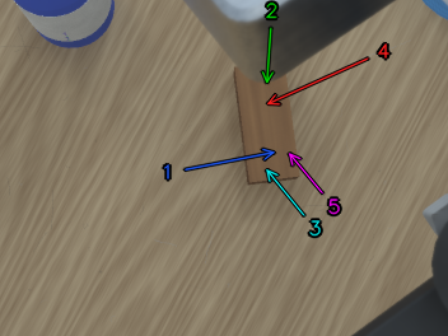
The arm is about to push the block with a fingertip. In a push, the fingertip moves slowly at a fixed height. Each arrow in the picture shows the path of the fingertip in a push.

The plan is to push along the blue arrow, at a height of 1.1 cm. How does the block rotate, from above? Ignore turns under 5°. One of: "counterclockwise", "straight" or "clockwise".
counterclockwise

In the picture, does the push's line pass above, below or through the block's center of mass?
Below it

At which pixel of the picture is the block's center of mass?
(265, 123)

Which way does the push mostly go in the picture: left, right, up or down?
right
